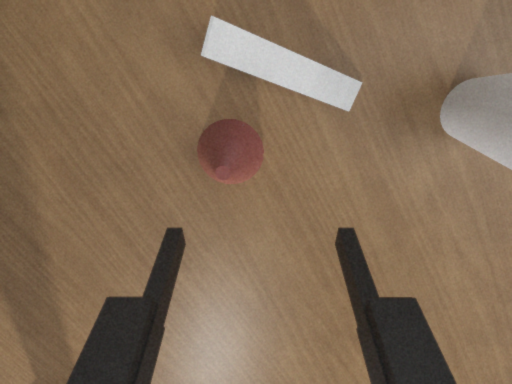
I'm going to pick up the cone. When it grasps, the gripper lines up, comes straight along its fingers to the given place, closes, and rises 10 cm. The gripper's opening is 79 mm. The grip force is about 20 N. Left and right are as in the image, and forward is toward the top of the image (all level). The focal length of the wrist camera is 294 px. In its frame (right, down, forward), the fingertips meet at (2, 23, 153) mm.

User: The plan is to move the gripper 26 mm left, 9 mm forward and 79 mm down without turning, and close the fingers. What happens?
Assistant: It's held firmly, and lifts cleanly.

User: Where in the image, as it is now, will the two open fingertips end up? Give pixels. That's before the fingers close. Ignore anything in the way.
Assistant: (173, 172) and (278, 171)

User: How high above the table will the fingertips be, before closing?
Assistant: 42 mm

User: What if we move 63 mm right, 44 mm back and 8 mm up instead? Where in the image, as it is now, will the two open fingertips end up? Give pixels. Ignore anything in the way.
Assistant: (302, 313) and (447, 313)

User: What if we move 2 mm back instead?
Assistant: (184, 238) and (336, 238)
